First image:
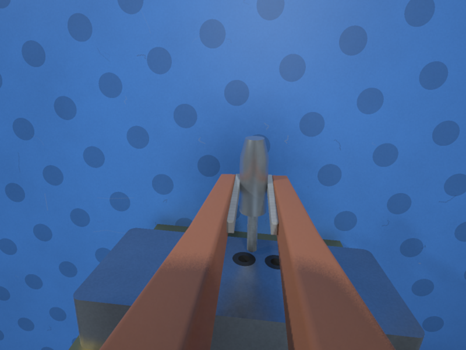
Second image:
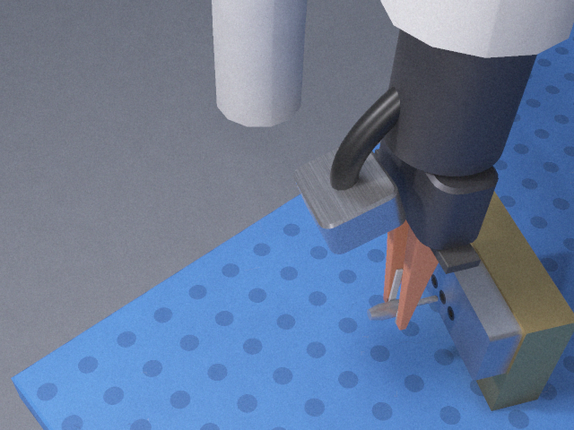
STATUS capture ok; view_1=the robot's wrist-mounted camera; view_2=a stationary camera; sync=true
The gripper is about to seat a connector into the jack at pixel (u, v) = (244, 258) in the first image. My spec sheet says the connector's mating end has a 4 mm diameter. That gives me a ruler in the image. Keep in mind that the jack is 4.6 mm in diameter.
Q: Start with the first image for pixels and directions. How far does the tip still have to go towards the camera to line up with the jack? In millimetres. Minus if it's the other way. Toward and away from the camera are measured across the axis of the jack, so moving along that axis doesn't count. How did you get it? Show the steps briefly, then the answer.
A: The first image: tip at (251, 250), jack at (244, 258)
The second image: tip at (437, 297), jack at (442, 297)
Let g be the gap along the axis, d the offset away from the first image's camera, and s the offset to the right in the first image
s ≈ 2.8 mm
In the first image it looks 3.7 mm out along the axis: 0.82 g + 0.58 d - 0.01 s = 3.7
In the second image it looks -0.2 mm across the axis (down is positive): 0.53 d - 0.85 s = -0.2
Solving: g = 1.6 mm, d = 4.1 mm
Answer: 4.1

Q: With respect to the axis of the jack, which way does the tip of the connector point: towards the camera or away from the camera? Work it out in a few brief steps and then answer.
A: Tip at (251, 250)
30 mm back along its center line: (253, 180)
If it were straight, that would be at (258, 180)
The difference has a component of 1.0 px towards the camera
At about 0.9 px/mm, that's 1.0 / 0.9 = 1.1 mm
Its back end leans asin(1.1 / 30) = 2° that way, so its tip points away from the camera
Answer: away

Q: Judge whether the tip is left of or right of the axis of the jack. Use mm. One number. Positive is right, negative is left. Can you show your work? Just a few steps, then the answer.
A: Tip at (251, 250), jack at (244, 258)
Gap along the axis ≈ 1.6 mm
Pushed straight in, it lands at (251, 253)
Its miss has a component of 7.0 px right
Scale that way ≈ 2.51 px/mm
Offset = 7.0 / 2.51 = 2.8 mm
Answer: 2.8

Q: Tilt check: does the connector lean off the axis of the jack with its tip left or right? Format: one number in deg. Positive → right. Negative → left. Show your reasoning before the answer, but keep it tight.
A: Tip at (251, 250)
30 mm back along its center line: (253, 180)
If it were straight, that would be at (258, 180)
The difference has a component of 4.5 px left
At about 2.73 px/mm, that's 4.5 / 2.73 = 1.6 mm
Its back end leans asin(1.6 / 30) = 3° that way, so its tip points right
Answer: 3
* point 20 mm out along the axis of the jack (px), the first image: (247, 212)
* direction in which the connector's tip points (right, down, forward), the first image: [0.00, 0.94, 0.35]
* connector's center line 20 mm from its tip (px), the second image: (408, 305)
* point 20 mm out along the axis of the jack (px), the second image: (412, 303)
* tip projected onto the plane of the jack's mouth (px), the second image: (439, 297)

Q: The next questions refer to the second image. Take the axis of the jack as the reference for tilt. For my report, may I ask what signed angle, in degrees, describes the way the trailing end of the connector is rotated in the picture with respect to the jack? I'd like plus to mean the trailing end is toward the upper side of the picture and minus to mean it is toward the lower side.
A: -2°

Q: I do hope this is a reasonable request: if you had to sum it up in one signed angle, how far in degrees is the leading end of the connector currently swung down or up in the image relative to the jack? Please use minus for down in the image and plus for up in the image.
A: +2°
